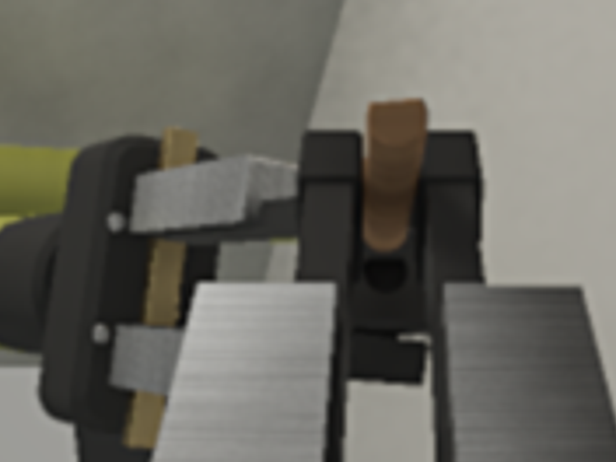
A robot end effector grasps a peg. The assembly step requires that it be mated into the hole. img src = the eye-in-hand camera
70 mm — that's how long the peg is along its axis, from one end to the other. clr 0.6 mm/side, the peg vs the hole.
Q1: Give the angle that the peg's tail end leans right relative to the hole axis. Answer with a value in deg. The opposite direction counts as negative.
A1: 2
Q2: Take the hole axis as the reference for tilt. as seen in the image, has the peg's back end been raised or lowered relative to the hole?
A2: it's been raised.
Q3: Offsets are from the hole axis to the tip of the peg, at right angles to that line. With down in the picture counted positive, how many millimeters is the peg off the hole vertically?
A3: -4 mm
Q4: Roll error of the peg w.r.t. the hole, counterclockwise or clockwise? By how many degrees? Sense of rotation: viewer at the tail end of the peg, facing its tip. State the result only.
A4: counterclockwise, 9 deg
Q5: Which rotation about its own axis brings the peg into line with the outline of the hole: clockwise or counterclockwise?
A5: clockwise
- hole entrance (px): (385, 271)
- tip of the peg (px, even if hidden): (384, 229)
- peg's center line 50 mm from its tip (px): (393, 157)
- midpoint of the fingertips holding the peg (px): (389, 181)
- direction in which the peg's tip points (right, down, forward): [0.00, 0.30, 0.95]
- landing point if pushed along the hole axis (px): (385, 253)
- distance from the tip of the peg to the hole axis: 4 mm
